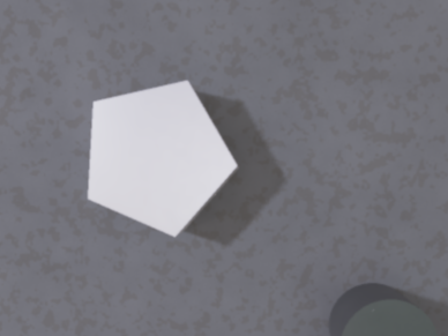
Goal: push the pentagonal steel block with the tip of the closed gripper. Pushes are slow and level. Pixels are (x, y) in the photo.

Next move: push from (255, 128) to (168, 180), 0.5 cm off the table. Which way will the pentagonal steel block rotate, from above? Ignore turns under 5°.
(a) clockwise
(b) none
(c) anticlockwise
a
